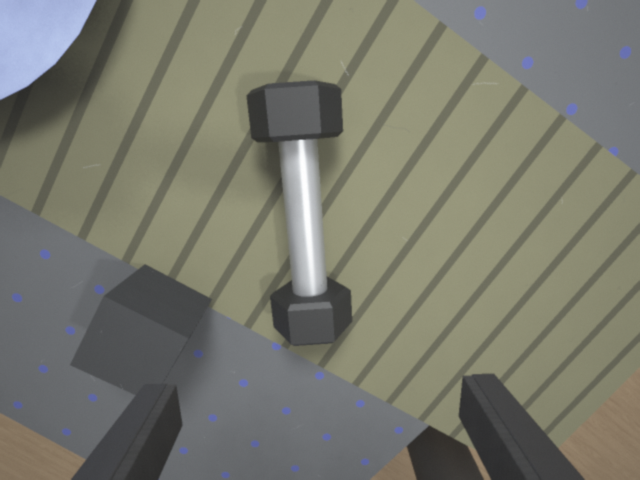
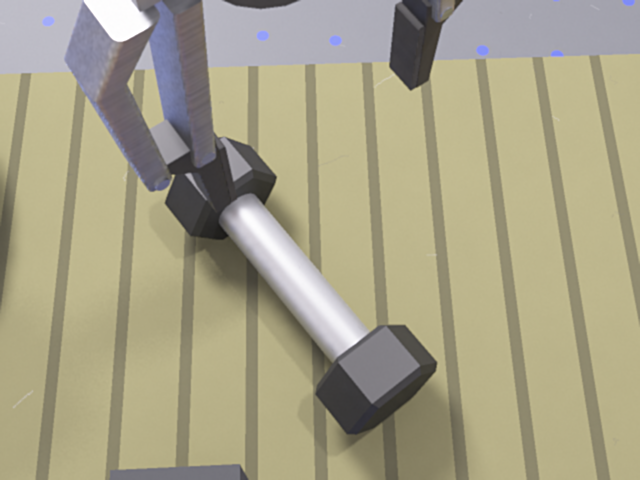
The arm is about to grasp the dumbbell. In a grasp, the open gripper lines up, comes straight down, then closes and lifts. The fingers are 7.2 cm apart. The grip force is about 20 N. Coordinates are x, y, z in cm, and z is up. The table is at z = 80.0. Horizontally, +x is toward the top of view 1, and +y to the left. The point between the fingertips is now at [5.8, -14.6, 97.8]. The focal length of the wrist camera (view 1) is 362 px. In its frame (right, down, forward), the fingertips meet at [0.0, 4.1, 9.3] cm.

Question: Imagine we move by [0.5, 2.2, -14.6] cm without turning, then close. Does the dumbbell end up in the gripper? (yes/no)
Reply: no

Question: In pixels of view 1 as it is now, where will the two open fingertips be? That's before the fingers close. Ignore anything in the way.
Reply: [225, 234] and [337, 231]

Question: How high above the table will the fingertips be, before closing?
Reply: 3.2 cm

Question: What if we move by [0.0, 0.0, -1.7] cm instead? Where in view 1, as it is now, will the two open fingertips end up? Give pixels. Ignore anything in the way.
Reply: [200, 364] and [438, 357]

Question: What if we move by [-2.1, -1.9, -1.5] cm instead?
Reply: [266, 424] and [494, 417]
